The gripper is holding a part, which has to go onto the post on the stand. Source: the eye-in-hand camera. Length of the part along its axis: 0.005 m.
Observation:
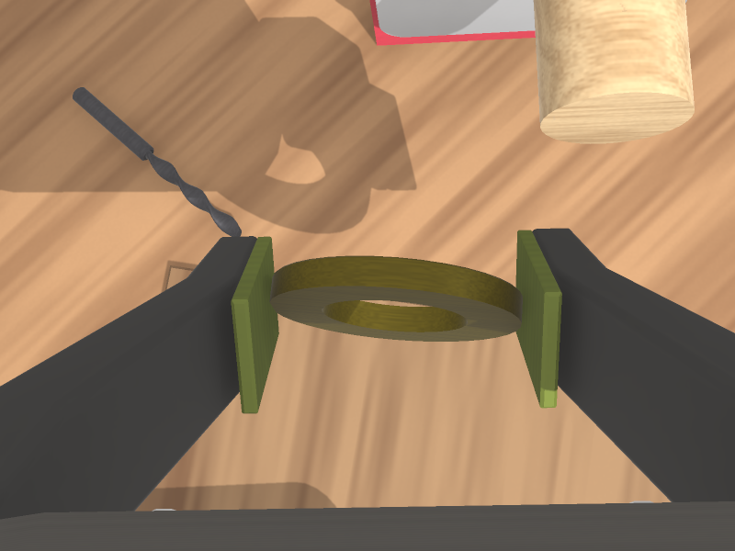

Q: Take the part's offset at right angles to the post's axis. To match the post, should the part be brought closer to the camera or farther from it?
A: Closer
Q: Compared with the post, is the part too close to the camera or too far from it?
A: Too far
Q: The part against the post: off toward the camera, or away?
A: away
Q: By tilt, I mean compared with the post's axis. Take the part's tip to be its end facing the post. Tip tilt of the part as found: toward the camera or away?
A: As found, the tip is tilted 5° away from the camera.
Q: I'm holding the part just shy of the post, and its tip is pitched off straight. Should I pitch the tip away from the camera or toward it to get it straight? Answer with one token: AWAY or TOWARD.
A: TOWARD
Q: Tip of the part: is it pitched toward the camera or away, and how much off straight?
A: Away, 5°
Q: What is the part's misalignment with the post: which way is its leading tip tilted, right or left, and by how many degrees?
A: Right, 5 degrees
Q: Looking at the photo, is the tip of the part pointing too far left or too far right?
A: It's pointing too far right.
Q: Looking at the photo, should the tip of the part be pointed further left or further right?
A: It should be pointed further left.
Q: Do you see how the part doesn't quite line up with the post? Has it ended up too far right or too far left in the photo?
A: It's ended up too far left.
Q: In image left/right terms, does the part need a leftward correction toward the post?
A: No
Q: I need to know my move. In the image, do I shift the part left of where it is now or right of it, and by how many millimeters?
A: Right of it, 35.5 mm
